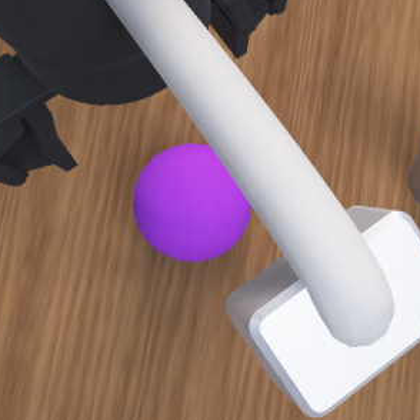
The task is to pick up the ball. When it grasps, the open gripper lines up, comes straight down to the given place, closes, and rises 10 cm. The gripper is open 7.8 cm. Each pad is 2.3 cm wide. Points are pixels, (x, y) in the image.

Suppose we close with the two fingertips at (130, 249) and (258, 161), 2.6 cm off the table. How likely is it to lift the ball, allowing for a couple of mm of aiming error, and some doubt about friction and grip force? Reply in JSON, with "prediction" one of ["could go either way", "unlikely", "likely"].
{"prediction": "likely"}
